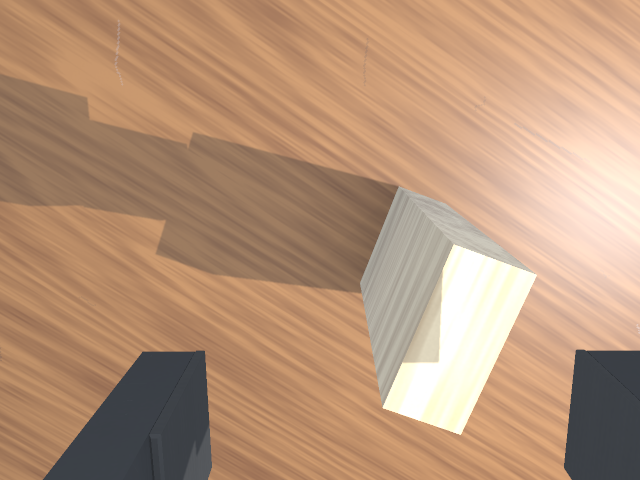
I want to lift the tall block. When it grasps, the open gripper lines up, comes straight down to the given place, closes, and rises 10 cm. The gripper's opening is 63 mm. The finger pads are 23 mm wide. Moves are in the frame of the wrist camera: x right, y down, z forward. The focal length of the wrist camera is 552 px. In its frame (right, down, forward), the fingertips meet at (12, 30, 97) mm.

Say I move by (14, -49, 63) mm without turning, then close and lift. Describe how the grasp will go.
It slips out as the fingers close.

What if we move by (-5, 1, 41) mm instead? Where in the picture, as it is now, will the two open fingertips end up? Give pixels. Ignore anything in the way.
(220, 362) and (473, 362)
